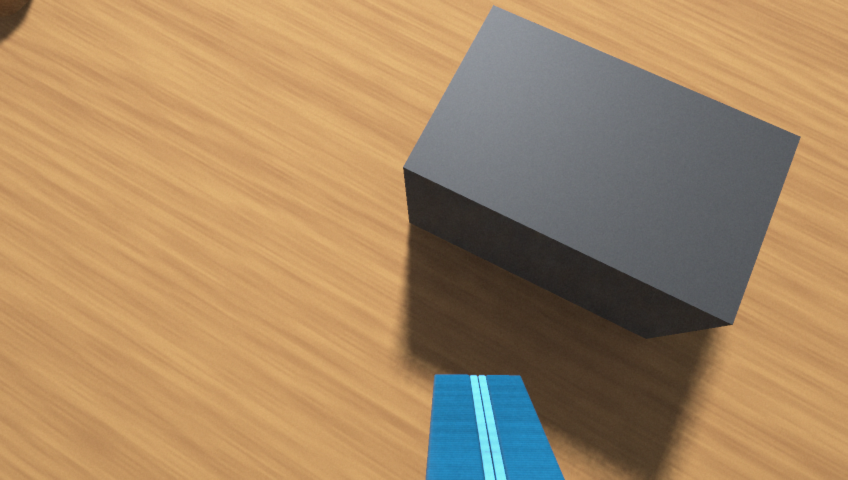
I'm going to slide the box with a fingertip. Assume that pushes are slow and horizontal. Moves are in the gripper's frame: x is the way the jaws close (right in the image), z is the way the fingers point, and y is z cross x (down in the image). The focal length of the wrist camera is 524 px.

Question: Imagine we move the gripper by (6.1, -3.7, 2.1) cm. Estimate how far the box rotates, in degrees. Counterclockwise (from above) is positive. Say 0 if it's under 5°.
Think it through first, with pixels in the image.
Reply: The push goes from (476, 412) to (756, 211).
In the image, it goes mostly right.
The center of mass is at (576, 186). Projected to the push's height, it's at (588, 170).
The push's line passes below the center of mass.
Pushing right, below the center of mass, turns it counterclockwise.
Answer: 41

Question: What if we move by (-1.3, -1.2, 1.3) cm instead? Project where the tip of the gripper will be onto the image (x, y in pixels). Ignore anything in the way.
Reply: (411, 329)

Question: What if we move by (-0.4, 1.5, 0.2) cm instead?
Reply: (453, 470)
